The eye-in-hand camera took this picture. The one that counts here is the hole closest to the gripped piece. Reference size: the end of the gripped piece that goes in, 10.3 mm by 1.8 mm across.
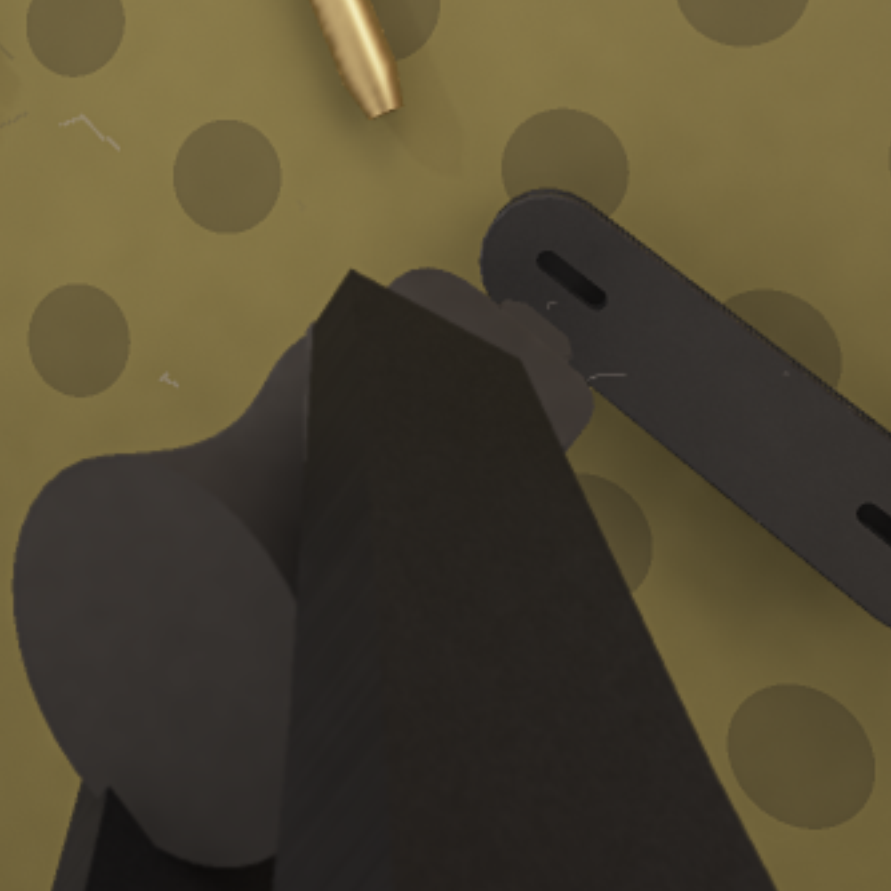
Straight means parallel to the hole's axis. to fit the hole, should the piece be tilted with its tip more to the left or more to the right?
left
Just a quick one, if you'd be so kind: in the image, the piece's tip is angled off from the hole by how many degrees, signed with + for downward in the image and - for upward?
-6°
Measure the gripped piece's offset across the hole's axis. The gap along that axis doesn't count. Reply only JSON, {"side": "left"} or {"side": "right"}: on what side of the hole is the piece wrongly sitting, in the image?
{"side": "left"}
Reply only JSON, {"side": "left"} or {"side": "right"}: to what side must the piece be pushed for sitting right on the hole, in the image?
{"side": "right"}
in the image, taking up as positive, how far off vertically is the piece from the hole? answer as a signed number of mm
-1.9 mm
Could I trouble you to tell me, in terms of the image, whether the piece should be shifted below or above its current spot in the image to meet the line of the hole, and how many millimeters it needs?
Above, 1.9 mm
